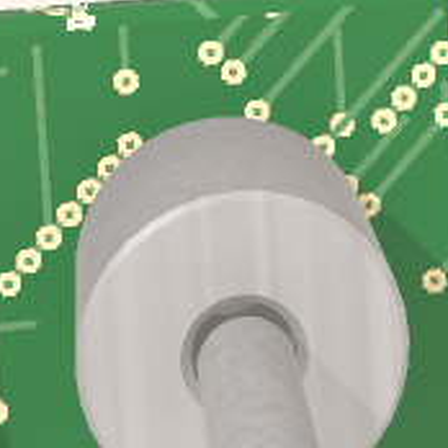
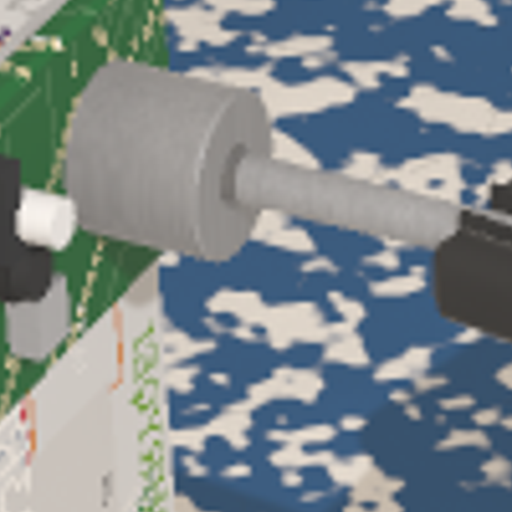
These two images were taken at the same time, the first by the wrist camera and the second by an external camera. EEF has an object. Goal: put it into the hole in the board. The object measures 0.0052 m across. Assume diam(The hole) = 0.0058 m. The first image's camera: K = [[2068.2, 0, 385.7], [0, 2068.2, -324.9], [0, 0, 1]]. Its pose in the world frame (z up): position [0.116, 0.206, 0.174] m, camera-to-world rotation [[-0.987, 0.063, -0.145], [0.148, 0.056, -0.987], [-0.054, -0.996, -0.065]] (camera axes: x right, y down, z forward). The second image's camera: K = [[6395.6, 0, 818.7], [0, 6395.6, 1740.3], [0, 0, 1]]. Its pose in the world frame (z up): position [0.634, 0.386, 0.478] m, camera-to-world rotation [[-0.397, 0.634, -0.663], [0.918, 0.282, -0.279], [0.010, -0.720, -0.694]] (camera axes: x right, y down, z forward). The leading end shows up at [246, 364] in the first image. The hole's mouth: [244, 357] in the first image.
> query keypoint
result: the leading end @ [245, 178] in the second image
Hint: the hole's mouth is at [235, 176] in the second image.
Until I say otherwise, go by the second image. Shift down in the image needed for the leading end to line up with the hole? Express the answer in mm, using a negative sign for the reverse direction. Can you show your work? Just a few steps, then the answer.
Leading end at [245, 178], hole at [235, 176]
Gap along the axis ≈ 1.3 mm
Pushed straight in, it lands at [235, 176]
Its miss has a component of 0.9 px up in the image
Scale that way ≈ 9.76 px/mm
Offset = 0.9 / 9.76 = 0.1 mm
=> 0.1
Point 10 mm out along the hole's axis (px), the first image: [261, 435]
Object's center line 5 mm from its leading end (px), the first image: [254, 402]
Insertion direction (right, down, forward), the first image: [-0.15, -0.06, 0.99]
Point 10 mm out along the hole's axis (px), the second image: [320, 197]
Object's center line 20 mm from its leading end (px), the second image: [417, 219]
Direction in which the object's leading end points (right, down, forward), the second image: [-0.92, -0.28, 0.28]
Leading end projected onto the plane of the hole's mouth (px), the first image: [244, 355]
